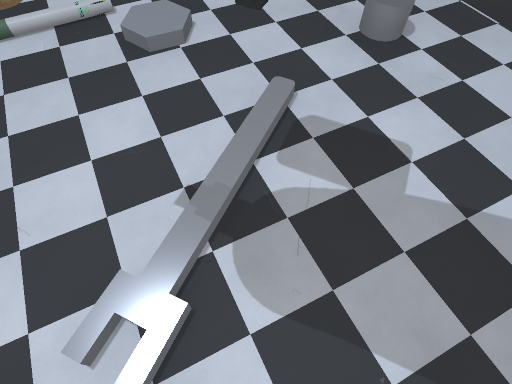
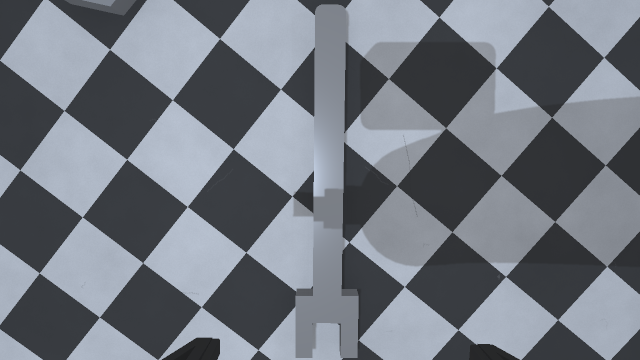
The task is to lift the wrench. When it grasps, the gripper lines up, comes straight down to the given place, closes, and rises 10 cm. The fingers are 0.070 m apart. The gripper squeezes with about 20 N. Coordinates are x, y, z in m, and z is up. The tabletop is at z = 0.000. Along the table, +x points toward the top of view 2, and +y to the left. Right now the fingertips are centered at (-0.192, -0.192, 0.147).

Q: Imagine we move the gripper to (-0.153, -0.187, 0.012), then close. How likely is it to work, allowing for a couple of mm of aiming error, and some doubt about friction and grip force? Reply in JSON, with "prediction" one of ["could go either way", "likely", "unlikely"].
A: {"prediction": "could go either way"}

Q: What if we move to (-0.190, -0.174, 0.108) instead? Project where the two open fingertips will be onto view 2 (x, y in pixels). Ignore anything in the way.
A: (203, 282) and (379, 287)

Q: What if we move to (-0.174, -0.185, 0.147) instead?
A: (191, 283) and (445, 290)
